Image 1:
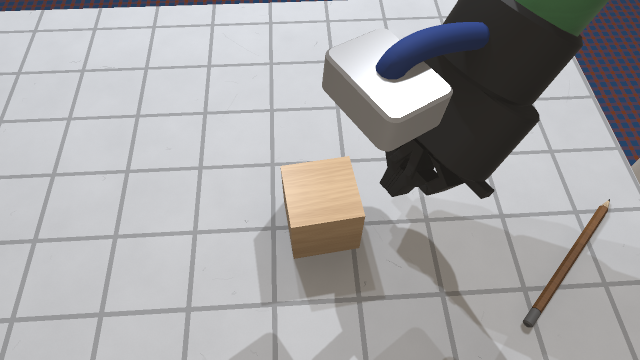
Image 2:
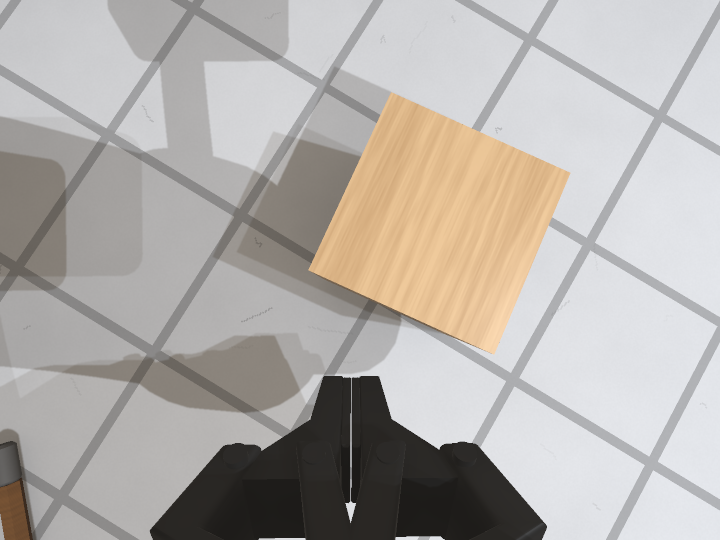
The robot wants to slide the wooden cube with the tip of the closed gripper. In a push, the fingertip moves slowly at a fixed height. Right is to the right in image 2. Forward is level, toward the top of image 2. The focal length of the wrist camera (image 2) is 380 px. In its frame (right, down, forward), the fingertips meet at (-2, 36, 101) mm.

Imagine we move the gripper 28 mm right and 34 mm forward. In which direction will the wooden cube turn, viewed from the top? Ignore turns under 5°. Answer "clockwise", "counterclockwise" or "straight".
counterclockwise

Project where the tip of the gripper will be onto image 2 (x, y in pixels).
(453, 275)

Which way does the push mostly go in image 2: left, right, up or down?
up

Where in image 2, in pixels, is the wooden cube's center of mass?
(422, 236)
